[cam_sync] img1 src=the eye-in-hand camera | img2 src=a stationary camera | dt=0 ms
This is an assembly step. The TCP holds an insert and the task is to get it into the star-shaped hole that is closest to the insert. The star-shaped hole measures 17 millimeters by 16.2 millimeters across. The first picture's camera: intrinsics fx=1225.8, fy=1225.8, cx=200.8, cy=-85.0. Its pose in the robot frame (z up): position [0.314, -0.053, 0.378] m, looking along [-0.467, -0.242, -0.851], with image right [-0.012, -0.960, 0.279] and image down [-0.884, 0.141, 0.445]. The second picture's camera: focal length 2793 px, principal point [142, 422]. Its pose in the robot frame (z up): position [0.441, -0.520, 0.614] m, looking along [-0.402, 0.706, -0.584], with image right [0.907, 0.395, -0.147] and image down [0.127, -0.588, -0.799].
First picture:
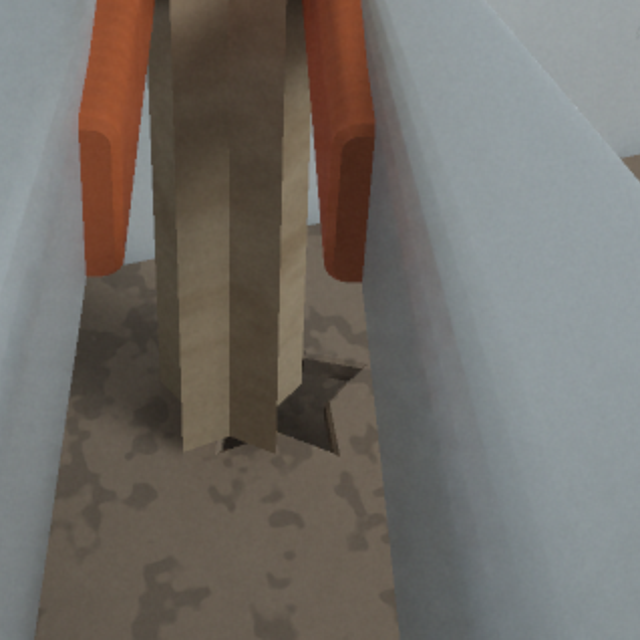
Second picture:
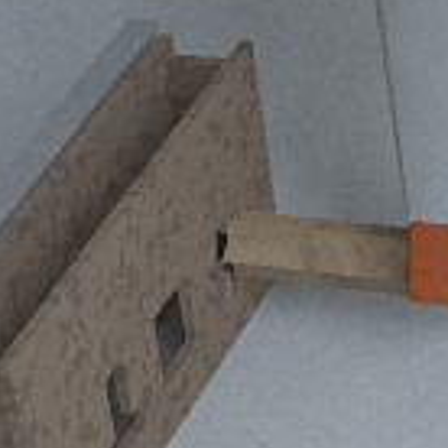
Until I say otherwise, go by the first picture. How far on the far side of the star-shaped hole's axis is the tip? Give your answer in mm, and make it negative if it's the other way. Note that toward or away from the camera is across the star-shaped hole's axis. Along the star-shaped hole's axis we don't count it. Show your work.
The first picture: tip at [230, 401], star-shaped hole at [275, 386]
The second picture: tip at [235, 242], star-shaped hole at [226, 256]
Let g be the gap along the axis, d the offset away from the first picture's camera, and s the offset to the right in the first picture
s ≈ -4.4 mm
In the first picture it looks -1.5 mm out along the axis: 0.66 g + 0.75 d + 0.02 s = -1.5
In the second picture it looks -3.2 mm across the axis (down is positive): 0.96 d + 0.29 s = -3.2
Solving: g = 0.1 mm, d = -2.0 mm
=> -2.0
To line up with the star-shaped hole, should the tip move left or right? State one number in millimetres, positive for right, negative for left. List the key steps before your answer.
Tip at [230, 401], star-shaped hole at [275, 386]
Gap along the axis ≈ 0.2 mm
Pushed straight in, it lands at [230, 402]
Its miss has a component of 45.3 px left
Scale that way ≈ 10.36 px/mm
Offset = 45.3 / 10.36 = 4.4 mm
=> 4.4
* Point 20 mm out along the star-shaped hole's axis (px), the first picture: [279, 229]
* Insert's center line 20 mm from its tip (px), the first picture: [229, 242]
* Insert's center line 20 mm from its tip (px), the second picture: [324, 252]
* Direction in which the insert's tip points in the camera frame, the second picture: [-0.91, -0.13, 0.40]
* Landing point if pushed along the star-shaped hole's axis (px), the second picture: [234, 242]
